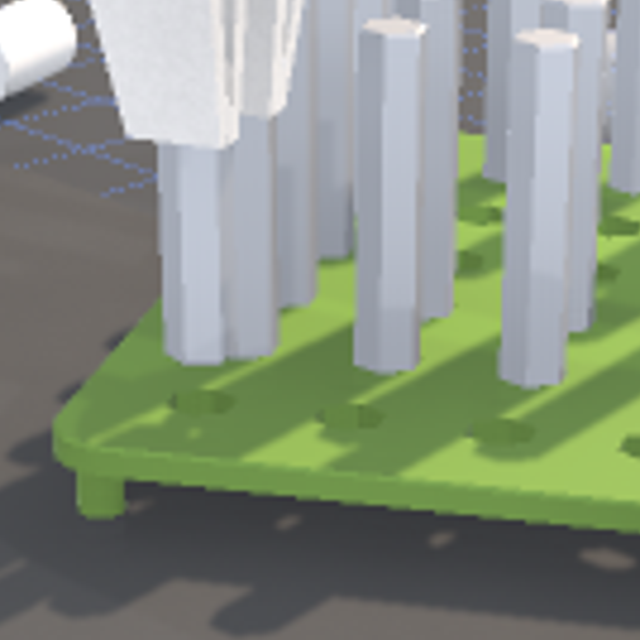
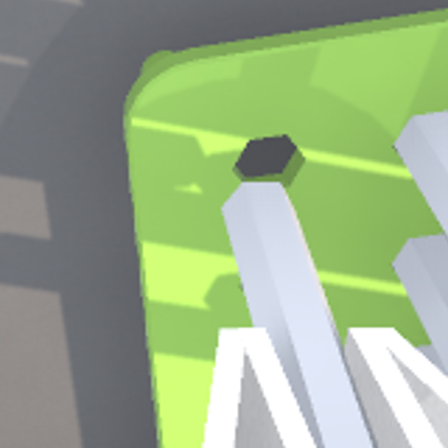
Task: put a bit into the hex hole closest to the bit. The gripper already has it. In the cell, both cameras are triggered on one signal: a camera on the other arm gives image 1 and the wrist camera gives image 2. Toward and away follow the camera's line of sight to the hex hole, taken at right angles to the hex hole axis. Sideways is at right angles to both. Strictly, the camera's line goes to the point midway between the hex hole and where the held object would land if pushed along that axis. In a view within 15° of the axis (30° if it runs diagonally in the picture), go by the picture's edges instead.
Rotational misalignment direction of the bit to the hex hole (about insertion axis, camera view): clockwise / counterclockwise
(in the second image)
clockwise
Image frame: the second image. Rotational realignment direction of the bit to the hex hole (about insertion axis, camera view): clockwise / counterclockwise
counterclockwise
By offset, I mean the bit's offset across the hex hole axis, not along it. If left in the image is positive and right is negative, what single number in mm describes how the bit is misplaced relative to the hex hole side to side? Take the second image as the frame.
+3 mm
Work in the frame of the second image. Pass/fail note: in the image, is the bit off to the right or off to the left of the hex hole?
Off to the left
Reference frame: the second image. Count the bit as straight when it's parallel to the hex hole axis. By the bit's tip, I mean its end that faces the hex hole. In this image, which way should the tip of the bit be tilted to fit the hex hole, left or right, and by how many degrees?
Left, 2.2 degrees
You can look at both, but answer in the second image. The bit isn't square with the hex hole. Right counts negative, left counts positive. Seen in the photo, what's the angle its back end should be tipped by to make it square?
-2.2°
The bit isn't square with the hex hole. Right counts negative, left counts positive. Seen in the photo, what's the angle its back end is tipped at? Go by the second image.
2.2°
